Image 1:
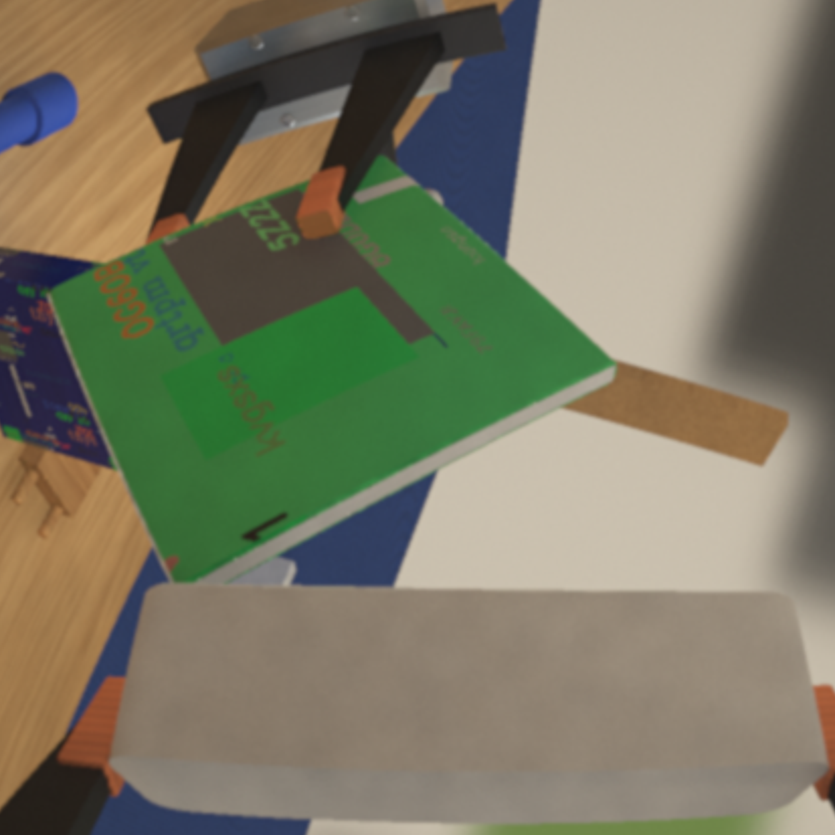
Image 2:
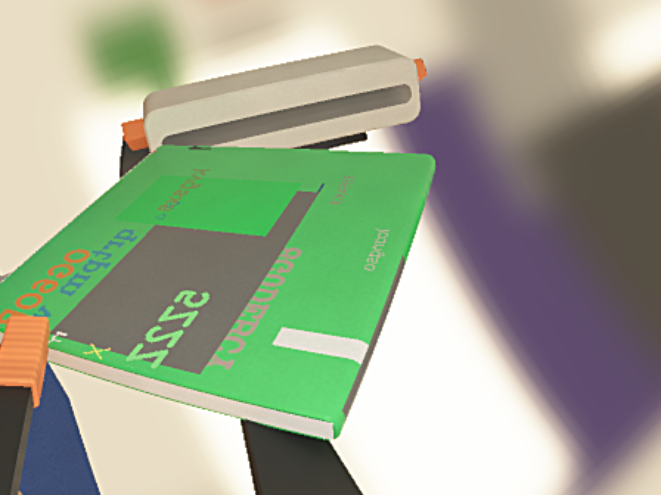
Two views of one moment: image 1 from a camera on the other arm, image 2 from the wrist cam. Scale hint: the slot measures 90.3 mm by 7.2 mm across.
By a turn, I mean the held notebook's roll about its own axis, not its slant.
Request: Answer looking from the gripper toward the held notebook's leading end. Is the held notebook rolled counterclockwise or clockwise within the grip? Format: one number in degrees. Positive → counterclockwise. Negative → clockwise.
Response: 17.8
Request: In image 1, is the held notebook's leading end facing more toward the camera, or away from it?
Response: Toward
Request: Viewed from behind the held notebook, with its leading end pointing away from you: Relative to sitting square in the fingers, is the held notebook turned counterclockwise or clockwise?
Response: Counterclockwise
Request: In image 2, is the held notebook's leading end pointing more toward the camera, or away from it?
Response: Away
